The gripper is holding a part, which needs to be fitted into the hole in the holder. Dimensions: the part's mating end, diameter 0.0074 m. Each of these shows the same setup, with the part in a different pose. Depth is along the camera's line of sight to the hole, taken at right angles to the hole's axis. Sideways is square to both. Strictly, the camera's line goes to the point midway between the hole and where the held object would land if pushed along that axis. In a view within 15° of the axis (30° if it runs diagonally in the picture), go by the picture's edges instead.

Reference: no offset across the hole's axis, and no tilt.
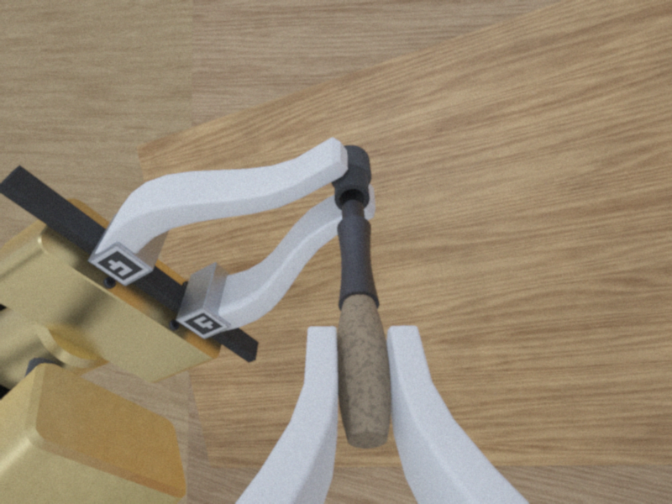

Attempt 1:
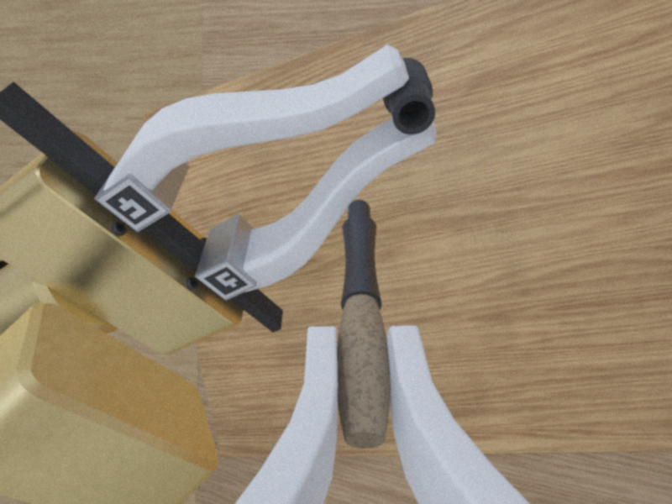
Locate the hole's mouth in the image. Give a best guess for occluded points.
(413, 115)

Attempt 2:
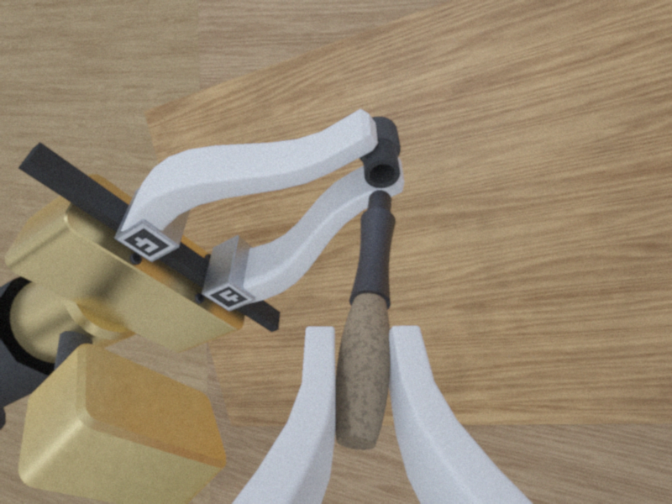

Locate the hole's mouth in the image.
(382, 174)

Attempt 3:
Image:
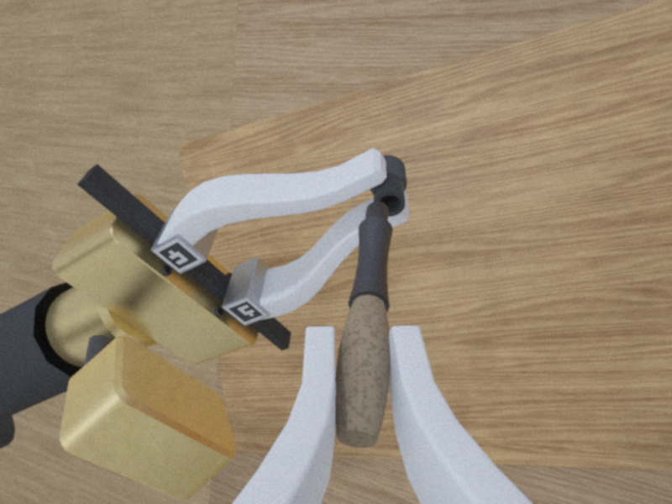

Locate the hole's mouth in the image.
(389, 204)

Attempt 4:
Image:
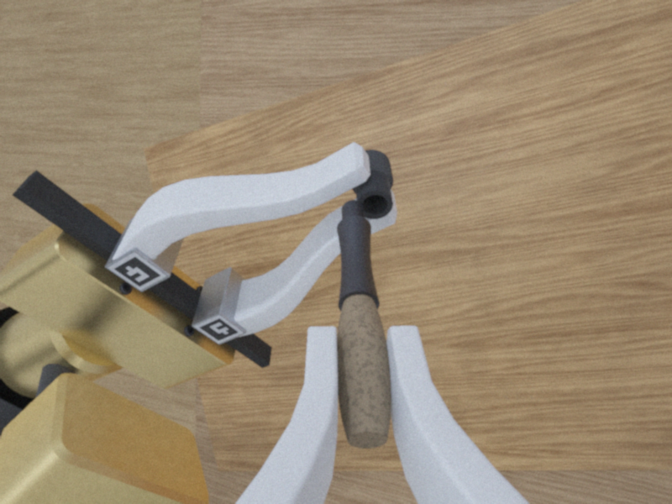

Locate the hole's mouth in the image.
(374, 205)

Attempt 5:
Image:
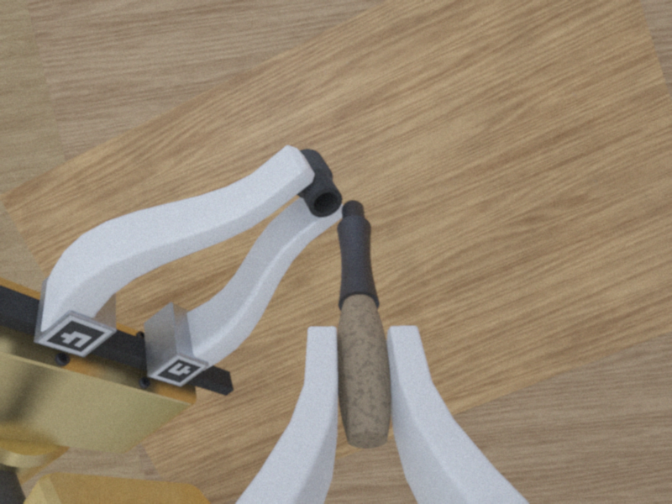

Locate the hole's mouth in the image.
(325, 203)

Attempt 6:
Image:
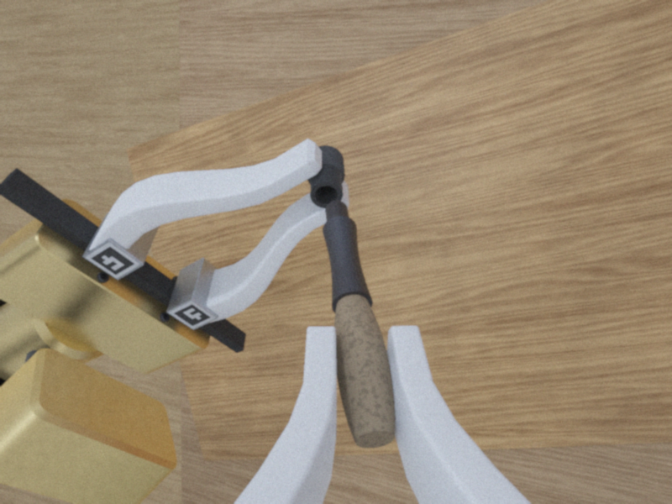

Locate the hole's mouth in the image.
(326, 195)

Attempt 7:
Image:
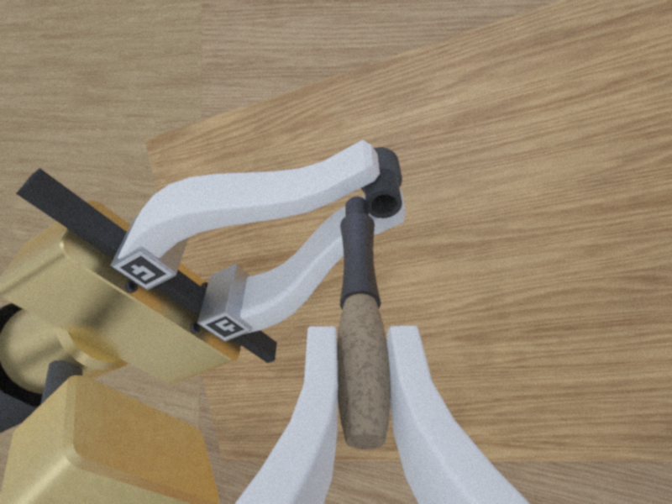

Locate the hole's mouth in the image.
(384, 204)
